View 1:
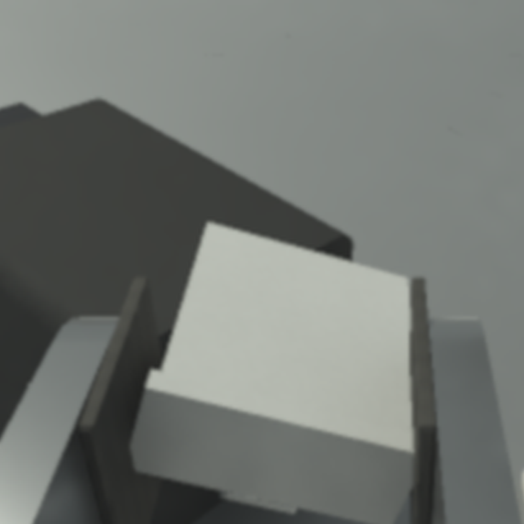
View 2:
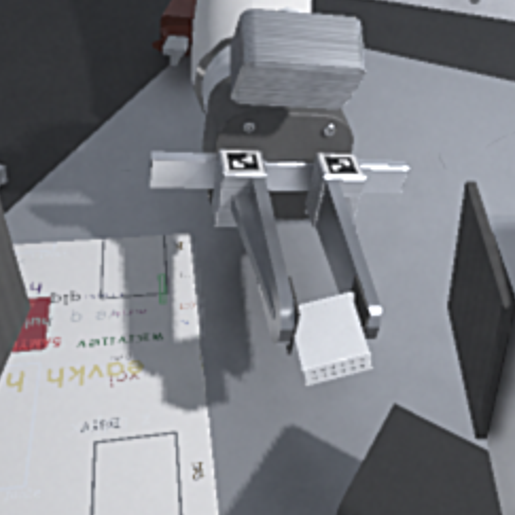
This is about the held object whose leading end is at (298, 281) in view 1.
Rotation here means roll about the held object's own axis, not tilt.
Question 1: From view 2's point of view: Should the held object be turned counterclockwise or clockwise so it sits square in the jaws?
Clockwise
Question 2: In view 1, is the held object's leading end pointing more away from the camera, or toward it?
Away
